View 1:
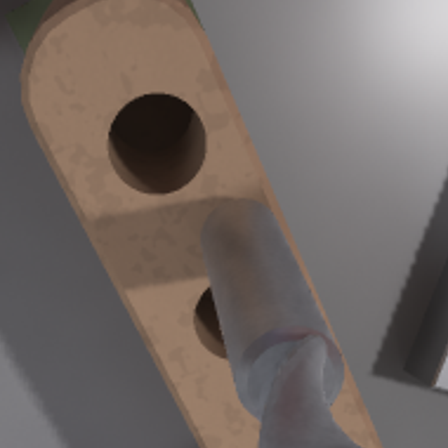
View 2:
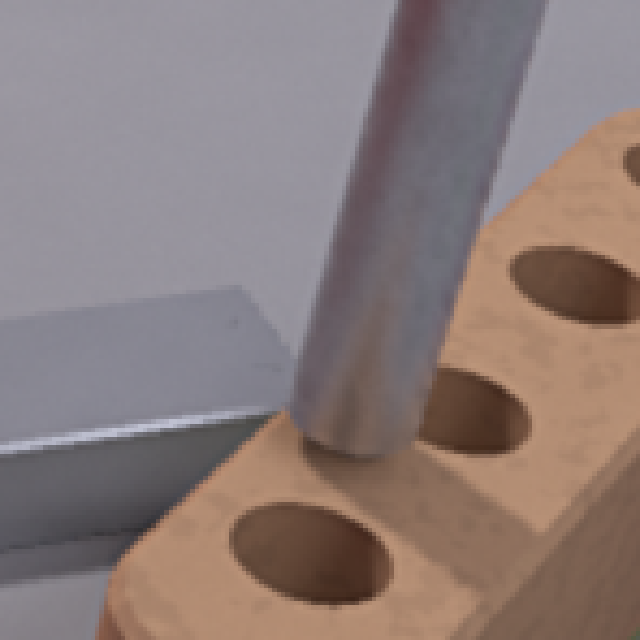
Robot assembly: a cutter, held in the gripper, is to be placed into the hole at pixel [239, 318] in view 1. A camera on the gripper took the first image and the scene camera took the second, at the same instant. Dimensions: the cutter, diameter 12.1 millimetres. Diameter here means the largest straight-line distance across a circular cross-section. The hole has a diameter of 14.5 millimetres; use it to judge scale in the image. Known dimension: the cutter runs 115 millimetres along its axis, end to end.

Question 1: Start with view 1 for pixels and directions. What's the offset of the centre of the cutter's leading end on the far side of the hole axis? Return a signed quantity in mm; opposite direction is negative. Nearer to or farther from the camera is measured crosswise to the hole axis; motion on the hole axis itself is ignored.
-13.2

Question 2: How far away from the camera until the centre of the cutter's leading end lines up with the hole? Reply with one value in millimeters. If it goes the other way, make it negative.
13.2

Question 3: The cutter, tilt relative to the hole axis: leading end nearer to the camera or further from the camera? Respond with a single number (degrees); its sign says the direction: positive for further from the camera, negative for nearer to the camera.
-0.8
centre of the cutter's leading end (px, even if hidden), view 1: (239, 236)
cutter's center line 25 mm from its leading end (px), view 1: (260, 295)
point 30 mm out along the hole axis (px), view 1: (262, 398)
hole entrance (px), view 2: (455, 409)
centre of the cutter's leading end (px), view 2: (348, 427)
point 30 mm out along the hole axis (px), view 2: (539, 132)
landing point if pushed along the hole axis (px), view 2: (344, 442)
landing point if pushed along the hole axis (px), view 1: (238, 233)

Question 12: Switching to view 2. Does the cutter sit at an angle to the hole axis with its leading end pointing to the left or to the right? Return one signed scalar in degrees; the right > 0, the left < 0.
-0.4

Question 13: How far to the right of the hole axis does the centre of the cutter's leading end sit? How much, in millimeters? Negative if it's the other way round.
-8.9
